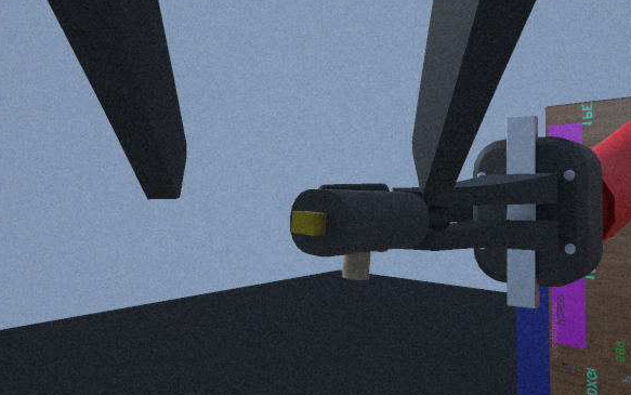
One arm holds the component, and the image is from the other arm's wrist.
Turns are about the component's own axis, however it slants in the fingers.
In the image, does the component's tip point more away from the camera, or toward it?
toward
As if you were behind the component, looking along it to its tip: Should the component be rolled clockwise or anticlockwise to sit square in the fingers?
clockwise
